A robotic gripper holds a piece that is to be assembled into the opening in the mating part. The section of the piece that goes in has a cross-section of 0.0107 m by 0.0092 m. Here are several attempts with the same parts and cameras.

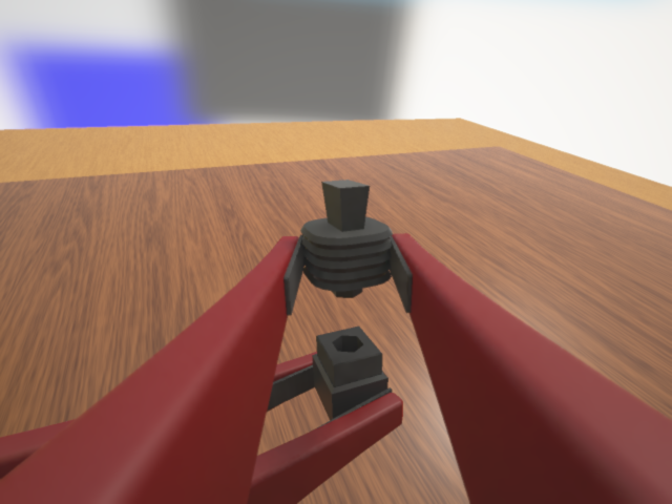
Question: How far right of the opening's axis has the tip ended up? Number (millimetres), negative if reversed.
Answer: 0
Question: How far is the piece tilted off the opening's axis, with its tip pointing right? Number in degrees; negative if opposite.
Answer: 0
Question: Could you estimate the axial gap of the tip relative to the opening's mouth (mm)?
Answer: 20 mm

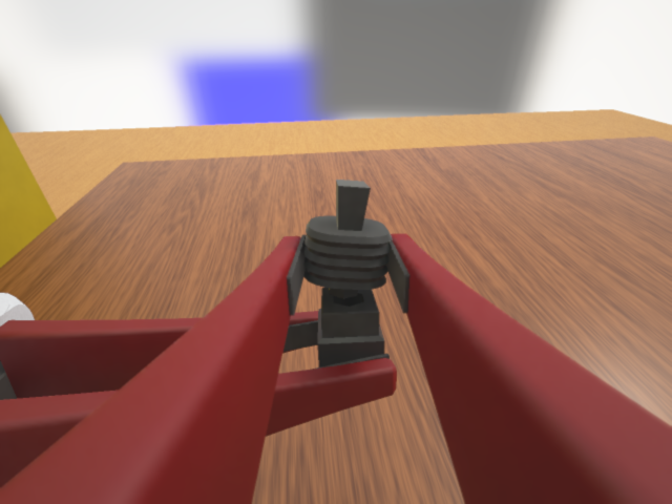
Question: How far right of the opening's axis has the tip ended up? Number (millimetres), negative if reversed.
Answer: -2
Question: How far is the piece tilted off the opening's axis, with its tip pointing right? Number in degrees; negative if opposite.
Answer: -6
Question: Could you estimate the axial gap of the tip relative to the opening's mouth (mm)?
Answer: 1 mm

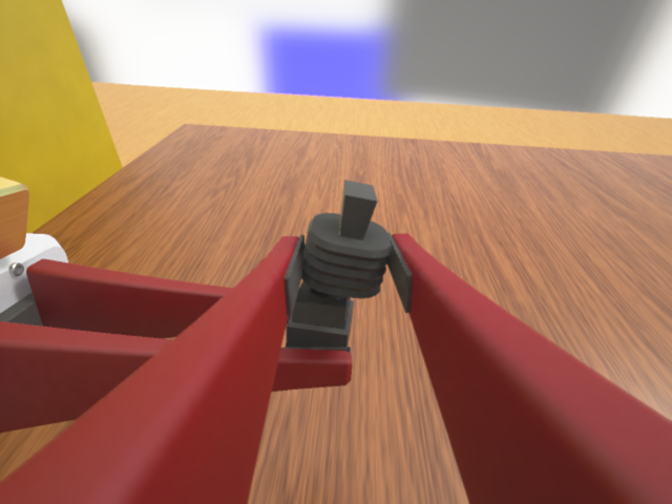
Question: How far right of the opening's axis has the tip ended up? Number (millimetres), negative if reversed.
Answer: +4
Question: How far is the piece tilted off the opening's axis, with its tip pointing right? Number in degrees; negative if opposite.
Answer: -7
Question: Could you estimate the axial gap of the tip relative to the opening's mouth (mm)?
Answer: 1 mm

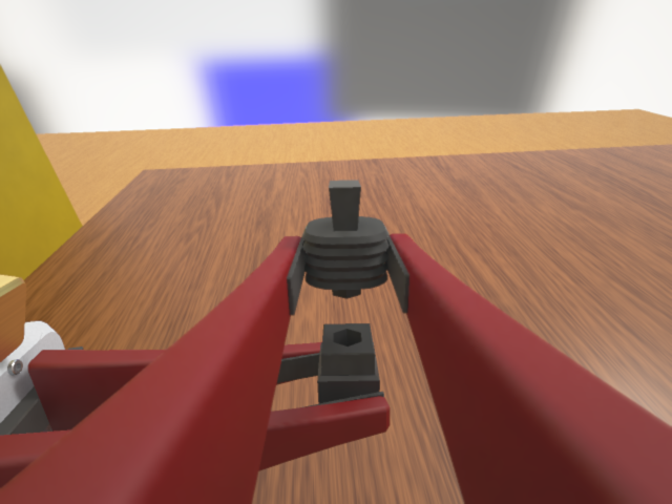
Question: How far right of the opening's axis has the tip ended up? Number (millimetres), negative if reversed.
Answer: 0
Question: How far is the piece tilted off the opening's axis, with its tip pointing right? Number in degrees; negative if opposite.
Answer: 0
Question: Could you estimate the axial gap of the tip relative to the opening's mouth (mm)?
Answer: 17 mm
